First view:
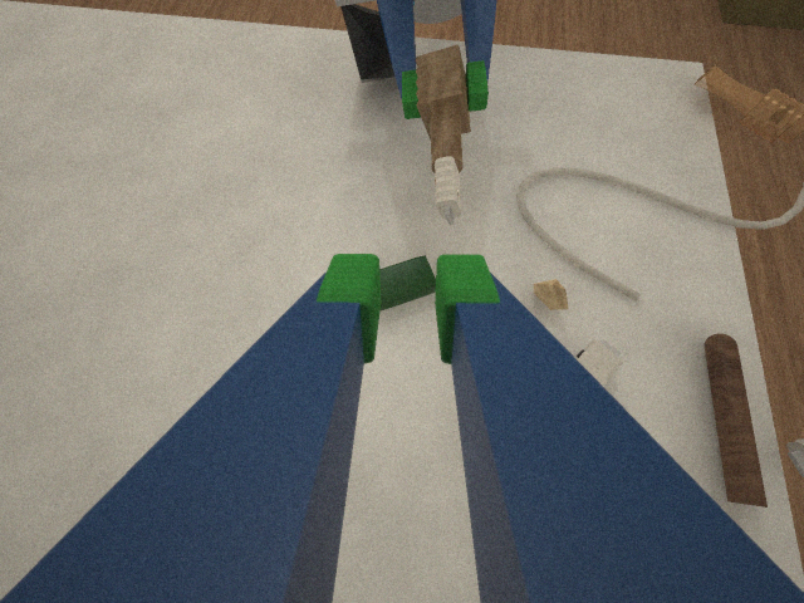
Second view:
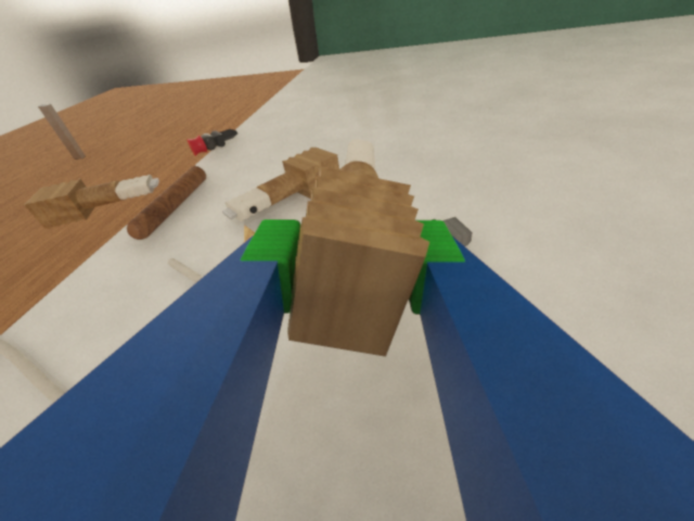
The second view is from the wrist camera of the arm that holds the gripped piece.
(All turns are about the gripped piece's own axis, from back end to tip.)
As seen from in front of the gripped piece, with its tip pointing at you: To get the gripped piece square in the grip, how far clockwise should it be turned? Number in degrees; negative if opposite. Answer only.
11.3

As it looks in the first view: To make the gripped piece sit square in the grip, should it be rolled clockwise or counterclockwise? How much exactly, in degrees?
11.3° clockwise

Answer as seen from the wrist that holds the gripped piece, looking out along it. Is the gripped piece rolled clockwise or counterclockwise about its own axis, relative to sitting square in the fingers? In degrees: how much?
11.3° clockwise

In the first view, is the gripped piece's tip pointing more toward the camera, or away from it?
toward

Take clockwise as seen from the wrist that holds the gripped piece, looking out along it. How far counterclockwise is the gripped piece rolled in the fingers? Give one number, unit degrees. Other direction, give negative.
-11.3
